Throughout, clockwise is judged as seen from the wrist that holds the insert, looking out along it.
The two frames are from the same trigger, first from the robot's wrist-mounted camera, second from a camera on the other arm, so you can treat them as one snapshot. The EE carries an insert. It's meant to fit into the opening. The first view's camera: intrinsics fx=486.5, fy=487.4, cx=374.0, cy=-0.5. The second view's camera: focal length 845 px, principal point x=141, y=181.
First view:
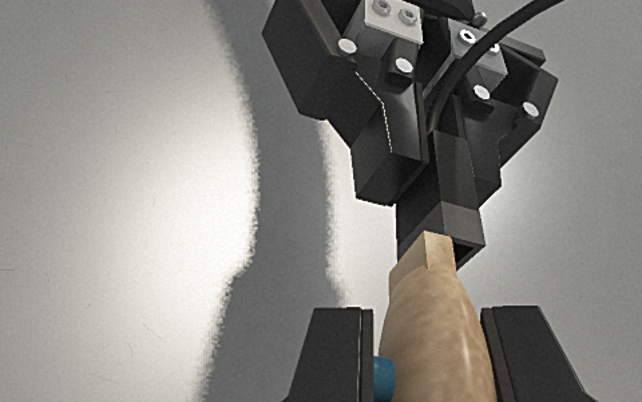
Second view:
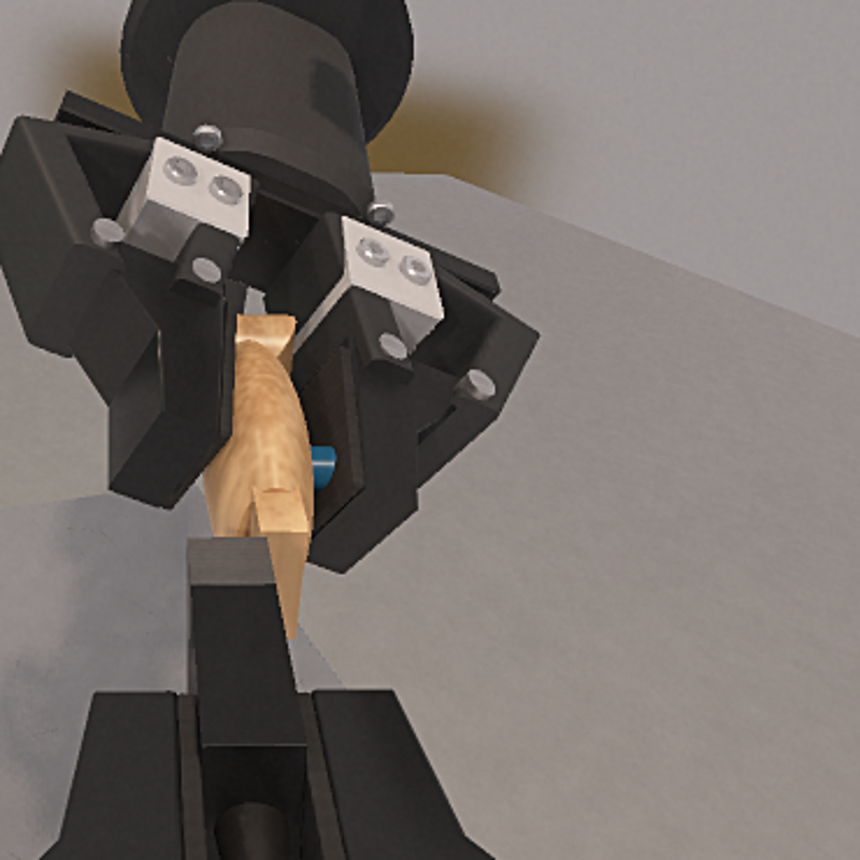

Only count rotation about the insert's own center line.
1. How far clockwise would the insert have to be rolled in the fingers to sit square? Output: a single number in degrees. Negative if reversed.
-22
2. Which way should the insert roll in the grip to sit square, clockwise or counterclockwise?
Counterclockwise
